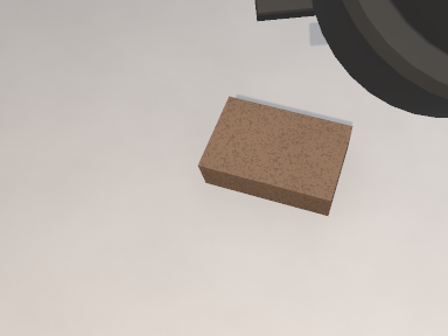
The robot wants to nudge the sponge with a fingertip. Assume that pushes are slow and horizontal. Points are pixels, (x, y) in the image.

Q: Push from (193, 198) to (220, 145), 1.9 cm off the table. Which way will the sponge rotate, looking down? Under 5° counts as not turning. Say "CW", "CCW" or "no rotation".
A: CW
